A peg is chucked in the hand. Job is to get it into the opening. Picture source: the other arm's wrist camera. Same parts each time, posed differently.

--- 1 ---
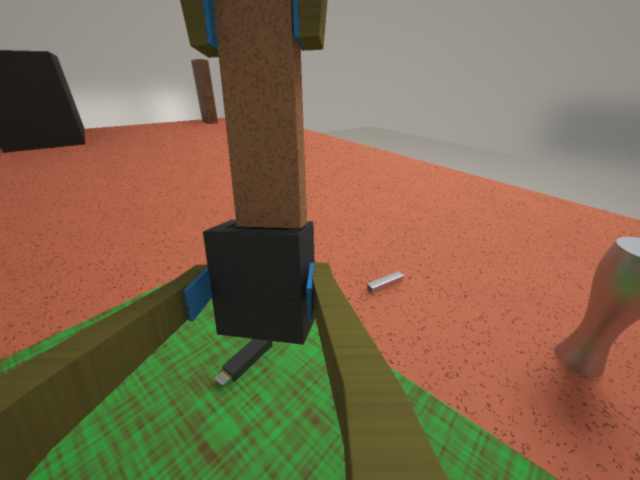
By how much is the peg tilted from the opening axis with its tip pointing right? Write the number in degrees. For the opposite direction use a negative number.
0
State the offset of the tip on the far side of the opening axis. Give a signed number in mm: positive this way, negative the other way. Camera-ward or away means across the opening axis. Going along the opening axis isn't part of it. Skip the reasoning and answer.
-4.2

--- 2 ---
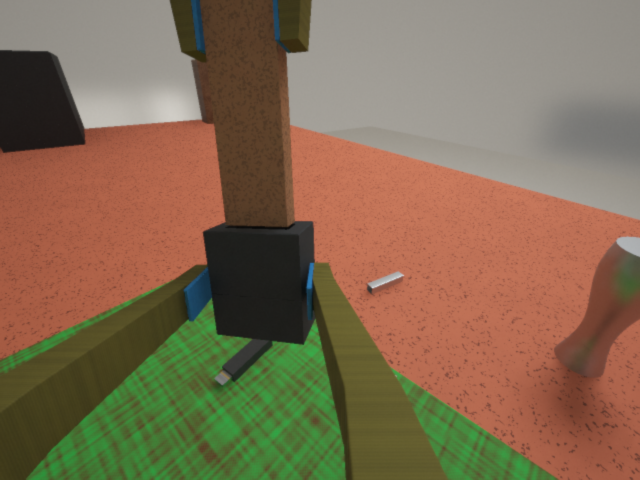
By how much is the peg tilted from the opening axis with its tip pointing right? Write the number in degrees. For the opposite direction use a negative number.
0
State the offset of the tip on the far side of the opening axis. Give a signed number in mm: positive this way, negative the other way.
0.0

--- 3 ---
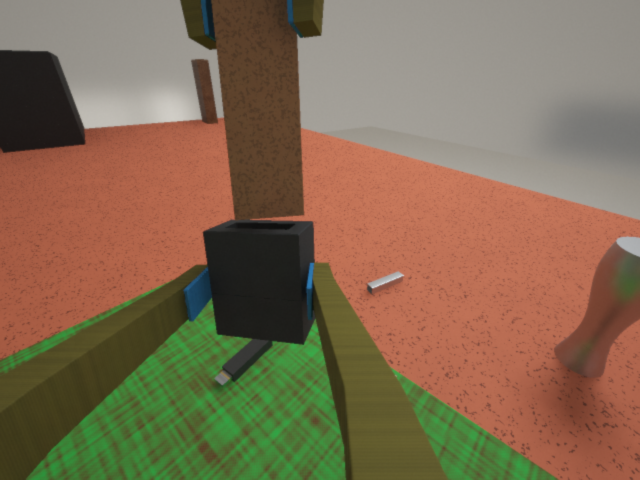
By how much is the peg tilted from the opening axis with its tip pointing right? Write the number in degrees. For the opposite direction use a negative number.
0
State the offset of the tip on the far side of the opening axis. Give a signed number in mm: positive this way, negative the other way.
-3.4

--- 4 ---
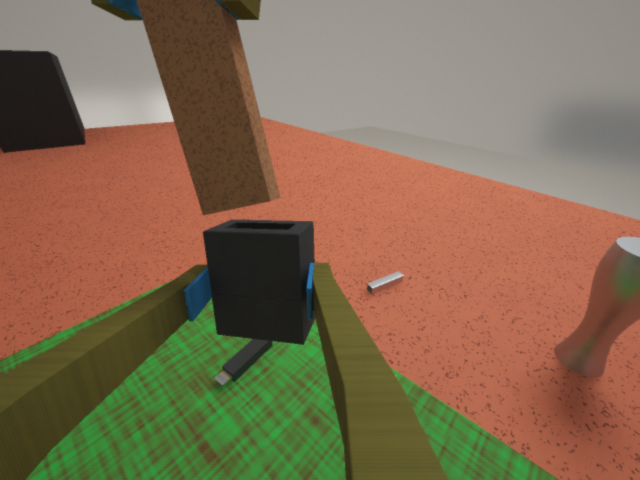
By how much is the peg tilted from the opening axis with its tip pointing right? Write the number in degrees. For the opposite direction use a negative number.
10
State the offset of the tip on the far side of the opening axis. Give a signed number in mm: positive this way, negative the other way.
-13.0

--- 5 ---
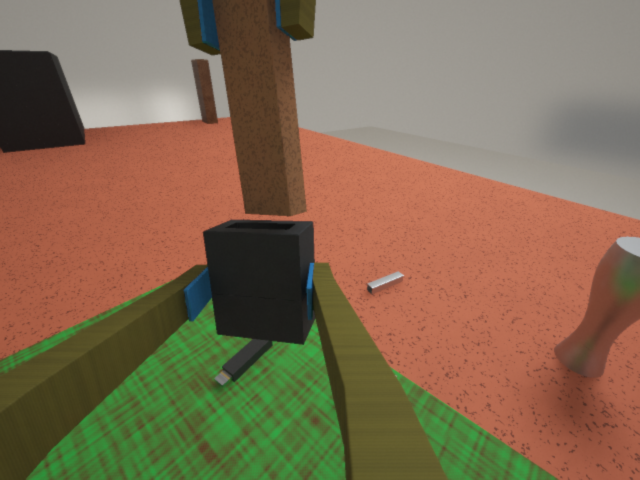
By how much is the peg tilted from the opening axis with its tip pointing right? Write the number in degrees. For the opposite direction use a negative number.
3
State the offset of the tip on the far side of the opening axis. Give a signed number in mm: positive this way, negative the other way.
0.0

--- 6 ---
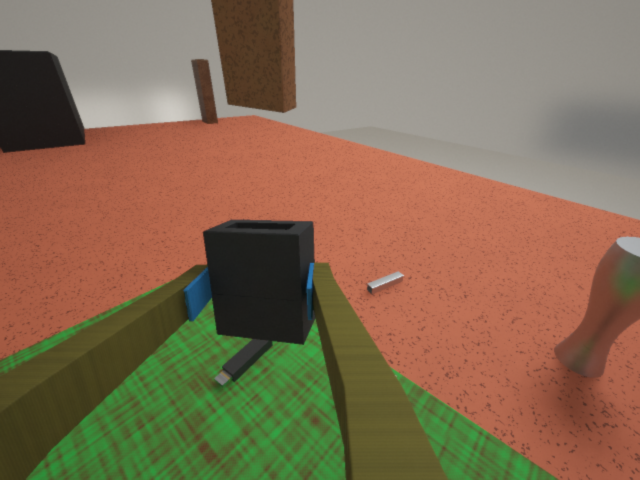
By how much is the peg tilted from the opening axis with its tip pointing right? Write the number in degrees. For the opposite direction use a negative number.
2
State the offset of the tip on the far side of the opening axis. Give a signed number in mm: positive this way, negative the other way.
9.2

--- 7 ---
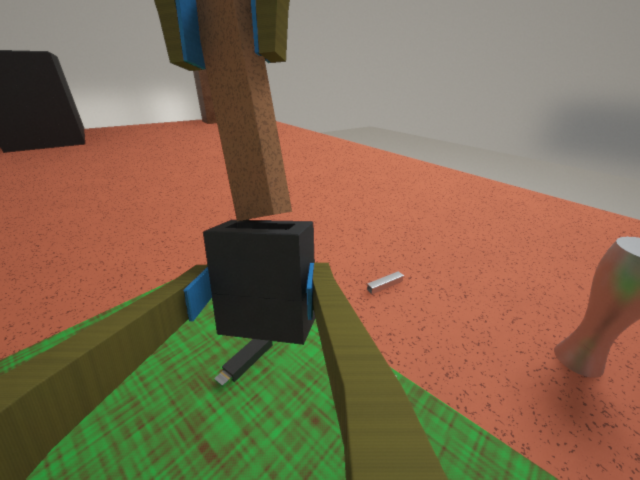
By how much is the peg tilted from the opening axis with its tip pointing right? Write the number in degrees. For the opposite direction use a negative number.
6
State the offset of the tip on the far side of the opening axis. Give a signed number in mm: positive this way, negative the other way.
2.9

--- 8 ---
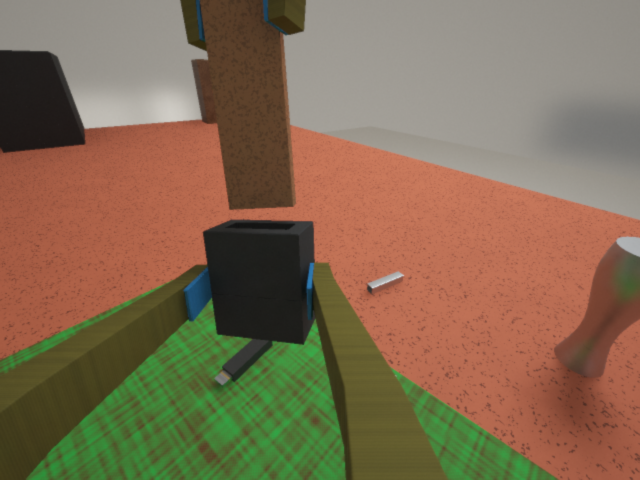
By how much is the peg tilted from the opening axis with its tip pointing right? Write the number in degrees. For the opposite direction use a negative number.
2
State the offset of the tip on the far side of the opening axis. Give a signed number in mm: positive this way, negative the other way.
5.0
